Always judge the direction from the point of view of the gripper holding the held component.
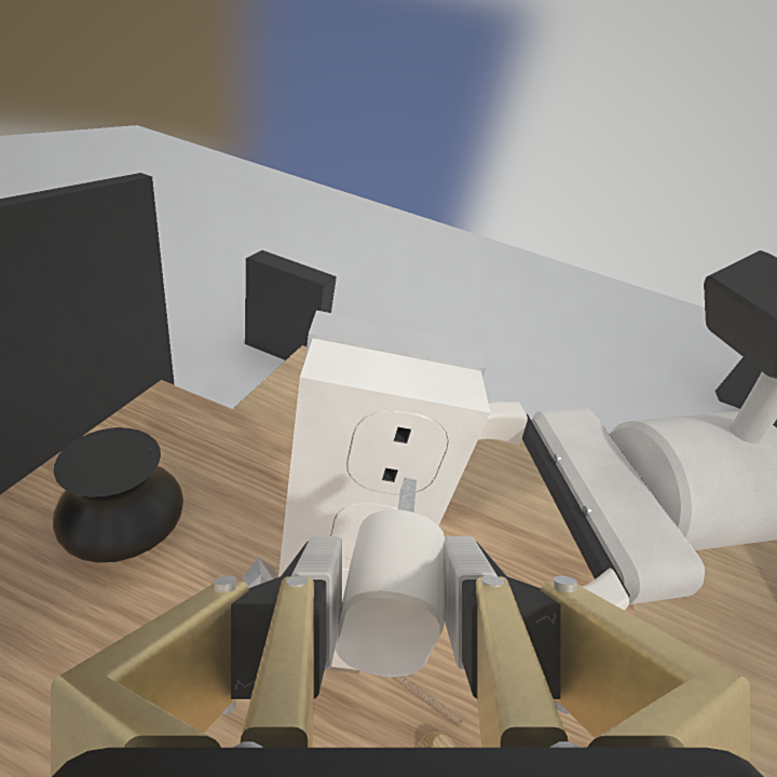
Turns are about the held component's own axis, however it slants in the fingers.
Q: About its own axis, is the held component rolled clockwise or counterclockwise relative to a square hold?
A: clockwise
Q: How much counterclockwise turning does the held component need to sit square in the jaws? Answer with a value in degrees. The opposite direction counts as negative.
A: +11
